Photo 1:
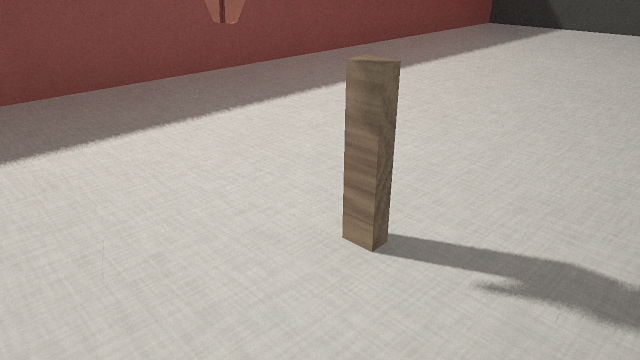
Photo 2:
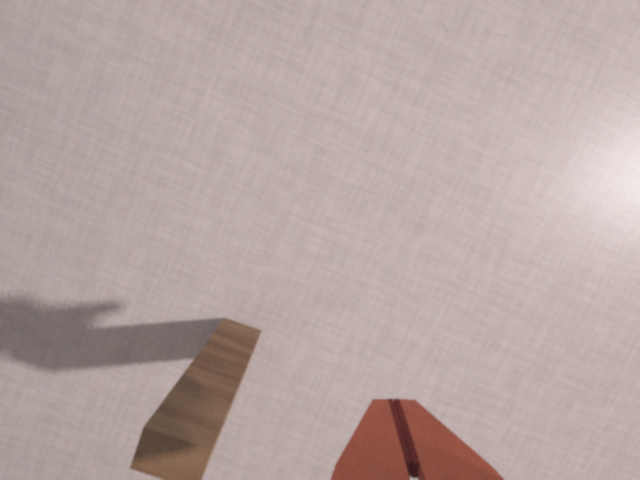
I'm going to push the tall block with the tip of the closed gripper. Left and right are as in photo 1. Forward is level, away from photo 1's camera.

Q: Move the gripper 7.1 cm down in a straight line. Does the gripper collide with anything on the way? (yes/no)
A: no
